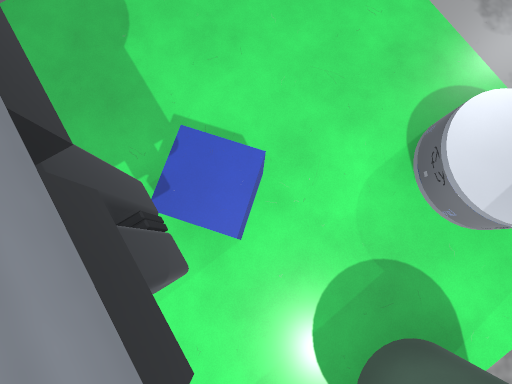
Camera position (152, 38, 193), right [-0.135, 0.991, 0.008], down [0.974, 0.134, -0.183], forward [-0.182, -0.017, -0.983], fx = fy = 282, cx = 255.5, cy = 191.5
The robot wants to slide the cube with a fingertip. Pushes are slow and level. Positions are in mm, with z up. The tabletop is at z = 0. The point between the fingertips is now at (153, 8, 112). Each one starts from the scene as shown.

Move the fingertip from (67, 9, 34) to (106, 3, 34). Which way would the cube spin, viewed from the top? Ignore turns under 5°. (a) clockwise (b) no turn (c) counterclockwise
c

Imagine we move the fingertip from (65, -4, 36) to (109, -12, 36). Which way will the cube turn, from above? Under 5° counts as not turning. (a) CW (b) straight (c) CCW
c

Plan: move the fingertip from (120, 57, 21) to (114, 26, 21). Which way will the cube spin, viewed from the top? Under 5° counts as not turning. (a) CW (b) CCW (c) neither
b

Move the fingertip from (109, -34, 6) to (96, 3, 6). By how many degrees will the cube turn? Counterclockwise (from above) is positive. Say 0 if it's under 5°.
-41

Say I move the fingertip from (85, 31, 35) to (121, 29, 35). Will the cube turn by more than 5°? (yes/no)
yes

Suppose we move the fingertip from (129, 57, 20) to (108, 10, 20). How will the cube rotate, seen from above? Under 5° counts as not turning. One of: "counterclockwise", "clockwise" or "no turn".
counterclockwise

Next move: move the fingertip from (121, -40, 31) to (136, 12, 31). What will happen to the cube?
It slides, and turns counterclockwise by about 50° (seen from above).

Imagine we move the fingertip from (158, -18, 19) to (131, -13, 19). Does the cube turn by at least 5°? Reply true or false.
true

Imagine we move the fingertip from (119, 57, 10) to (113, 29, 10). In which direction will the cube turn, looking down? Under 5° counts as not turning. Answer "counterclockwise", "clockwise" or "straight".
counterclockwise
